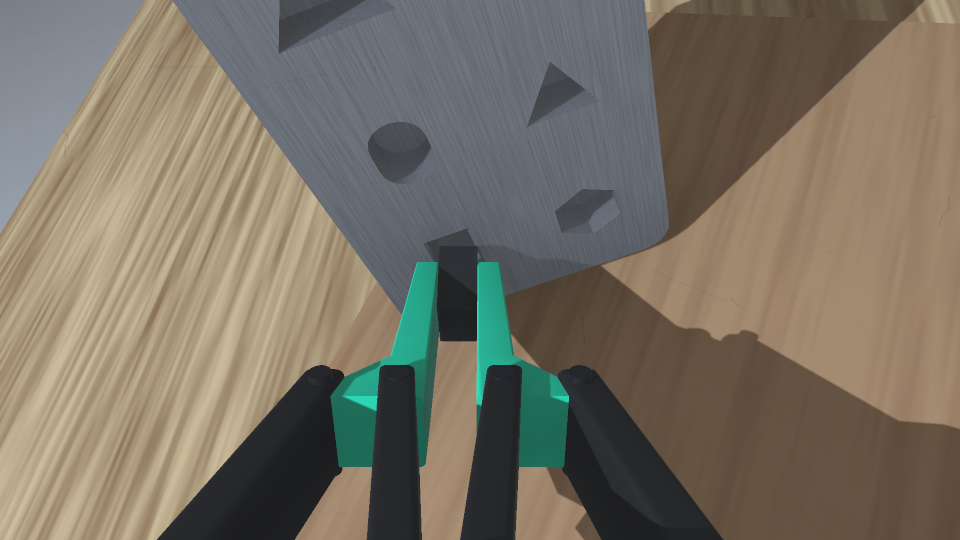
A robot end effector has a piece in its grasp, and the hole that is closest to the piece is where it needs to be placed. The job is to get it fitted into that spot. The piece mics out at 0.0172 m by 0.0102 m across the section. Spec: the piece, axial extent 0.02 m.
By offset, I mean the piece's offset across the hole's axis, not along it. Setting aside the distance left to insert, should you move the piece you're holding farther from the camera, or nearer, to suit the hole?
Nearer

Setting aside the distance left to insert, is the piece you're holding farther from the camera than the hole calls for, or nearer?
Farther

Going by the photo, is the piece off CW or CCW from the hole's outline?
It's off 16° CW.

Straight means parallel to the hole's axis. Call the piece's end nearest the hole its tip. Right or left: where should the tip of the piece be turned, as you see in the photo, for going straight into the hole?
left
